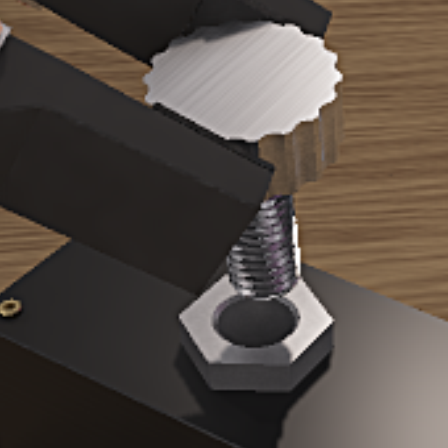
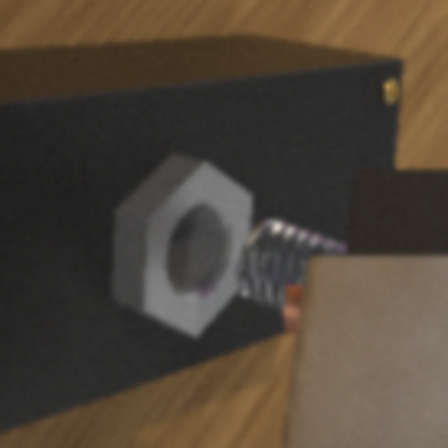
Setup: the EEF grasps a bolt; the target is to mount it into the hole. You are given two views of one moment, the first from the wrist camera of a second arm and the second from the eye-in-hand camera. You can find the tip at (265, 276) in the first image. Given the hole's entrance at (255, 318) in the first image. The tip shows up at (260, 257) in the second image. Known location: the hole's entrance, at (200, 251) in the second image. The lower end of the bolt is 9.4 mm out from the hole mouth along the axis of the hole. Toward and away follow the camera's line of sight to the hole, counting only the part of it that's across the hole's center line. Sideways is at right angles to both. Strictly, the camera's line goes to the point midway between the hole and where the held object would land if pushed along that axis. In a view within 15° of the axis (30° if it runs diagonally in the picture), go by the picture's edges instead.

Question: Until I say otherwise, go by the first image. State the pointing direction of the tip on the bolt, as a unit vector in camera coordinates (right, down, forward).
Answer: [0.00, 0.68, 0.73]

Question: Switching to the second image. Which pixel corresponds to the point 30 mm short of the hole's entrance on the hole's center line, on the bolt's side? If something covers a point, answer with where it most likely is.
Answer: (378, 300)

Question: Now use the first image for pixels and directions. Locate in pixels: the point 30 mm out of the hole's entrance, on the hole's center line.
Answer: (247, 173)

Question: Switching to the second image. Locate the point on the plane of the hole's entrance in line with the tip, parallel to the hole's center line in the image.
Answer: (208, 243)

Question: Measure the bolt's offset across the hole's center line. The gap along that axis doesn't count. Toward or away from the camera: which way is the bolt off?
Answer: Away from the camera

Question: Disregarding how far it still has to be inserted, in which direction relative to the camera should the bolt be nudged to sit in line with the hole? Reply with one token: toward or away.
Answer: toward

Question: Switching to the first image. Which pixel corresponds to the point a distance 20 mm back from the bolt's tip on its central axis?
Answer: (255, 187)

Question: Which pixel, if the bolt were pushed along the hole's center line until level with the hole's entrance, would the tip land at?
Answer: (267, 319)

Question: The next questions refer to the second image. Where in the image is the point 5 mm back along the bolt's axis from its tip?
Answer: (289, 269)
